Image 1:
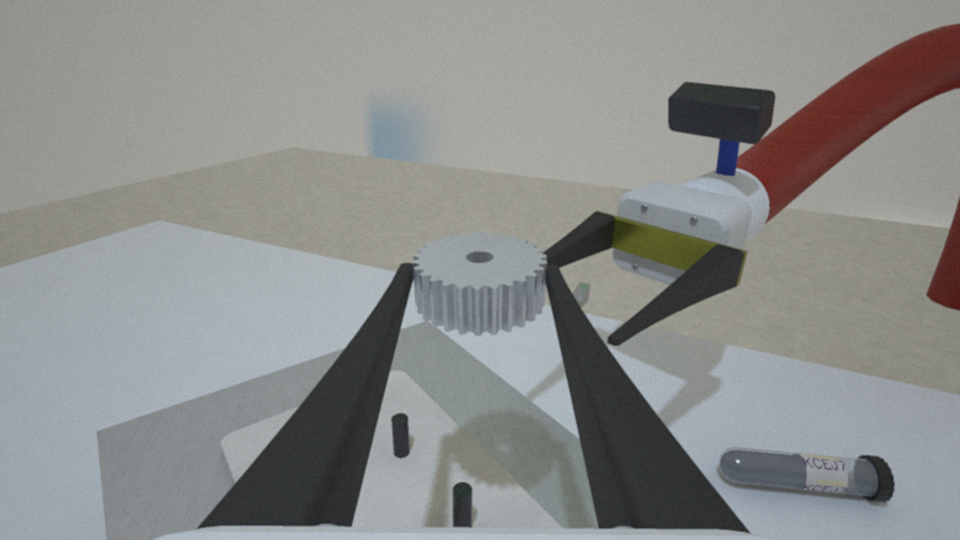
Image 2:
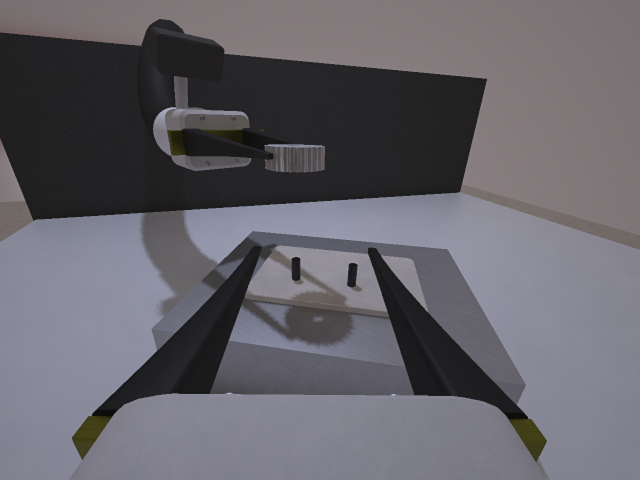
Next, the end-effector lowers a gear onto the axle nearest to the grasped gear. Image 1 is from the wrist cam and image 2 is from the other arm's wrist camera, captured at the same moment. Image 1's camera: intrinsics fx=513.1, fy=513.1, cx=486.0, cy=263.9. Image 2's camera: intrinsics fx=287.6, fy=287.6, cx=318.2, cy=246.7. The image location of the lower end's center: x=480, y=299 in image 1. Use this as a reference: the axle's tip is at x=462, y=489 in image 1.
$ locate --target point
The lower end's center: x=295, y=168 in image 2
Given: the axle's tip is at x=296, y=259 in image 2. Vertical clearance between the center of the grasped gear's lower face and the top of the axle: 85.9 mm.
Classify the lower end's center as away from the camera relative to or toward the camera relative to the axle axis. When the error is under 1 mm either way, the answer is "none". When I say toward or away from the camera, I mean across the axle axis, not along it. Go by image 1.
away
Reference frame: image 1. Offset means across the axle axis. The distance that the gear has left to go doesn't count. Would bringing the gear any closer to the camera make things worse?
No
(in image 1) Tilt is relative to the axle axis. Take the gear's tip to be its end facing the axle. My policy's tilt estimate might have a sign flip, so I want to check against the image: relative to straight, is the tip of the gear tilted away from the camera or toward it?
The tip is tilted away from the camera.
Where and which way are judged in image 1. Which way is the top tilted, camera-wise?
Toward the camera.
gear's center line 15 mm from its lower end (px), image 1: x=479, y=262
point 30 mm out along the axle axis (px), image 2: x=295, y=229
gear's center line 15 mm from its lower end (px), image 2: x=295, y=148
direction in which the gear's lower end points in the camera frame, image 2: [-0.02, 0.93, 0.37]
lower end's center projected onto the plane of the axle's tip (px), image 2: x=295, y=263
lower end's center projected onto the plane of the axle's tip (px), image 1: x=477, y=477
